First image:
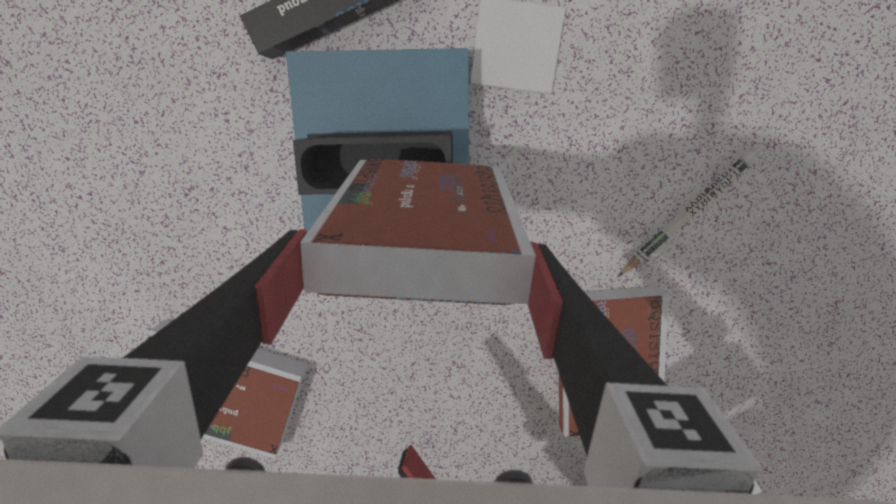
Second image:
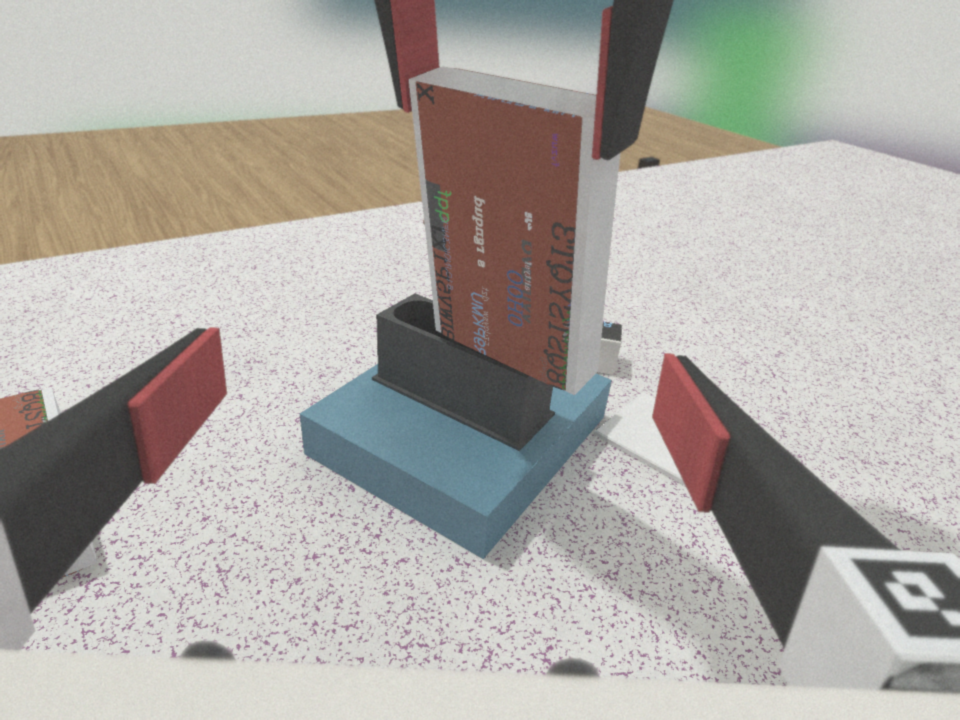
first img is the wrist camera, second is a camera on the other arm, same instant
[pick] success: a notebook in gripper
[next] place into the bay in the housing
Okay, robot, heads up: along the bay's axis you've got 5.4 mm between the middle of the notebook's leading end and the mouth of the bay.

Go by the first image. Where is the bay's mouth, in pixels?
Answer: (373, 166)
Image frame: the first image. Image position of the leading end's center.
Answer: (428, 180)
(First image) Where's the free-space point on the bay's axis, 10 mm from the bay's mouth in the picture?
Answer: (370, 167)
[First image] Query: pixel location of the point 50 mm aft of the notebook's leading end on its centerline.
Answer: (423, 216)
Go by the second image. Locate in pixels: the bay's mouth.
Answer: (465, 331)
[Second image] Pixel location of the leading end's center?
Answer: (511, 349)
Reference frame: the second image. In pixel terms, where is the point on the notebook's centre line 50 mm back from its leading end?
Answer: (510, 234)
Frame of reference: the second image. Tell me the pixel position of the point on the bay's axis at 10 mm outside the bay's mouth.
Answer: (466, 310)
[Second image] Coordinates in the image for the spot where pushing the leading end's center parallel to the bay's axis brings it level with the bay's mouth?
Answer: (510, 360)
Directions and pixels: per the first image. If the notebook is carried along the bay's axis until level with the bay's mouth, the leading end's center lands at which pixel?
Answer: (428, 179)
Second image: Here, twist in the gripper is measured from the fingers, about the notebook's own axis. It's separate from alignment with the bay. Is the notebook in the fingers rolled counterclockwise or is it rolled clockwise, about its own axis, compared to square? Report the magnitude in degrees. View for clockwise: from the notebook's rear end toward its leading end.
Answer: 0°
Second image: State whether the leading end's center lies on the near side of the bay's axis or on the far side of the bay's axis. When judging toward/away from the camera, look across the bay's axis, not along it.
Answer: Near side
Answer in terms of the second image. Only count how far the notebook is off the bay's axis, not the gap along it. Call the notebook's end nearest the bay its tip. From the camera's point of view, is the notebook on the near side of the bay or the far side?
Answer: The near side.
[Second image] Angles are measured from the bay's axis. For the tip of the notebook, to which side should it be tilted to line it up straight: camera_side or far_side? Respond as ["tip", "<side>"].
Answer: ["tip", "camera_side"]
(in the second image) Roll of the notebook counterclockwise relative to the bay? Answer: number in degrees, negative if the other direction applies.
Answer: -5
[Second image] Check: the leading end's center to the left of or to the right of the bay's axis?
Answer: Right
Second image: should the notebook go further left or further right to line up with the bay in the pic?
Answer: further left
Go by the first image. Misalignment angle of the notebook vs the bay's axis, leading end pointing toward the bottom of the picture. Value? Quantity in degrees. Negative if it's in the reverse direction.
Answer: -9
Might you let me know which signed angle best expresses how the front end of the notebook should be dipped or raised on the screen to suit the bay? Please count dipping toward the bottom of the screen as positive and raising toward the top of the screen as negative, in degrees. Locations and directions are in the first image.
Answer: +9°
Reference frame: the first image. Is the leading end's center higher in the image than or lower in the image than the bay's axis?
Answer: Lower
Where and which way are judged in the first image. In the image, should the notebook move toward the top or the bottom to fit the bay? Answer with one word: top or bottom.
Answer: top
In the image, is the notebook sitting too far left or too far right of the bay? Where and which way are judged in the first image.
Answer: Right
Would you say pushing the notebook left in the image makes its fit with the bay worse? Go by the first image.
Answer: No
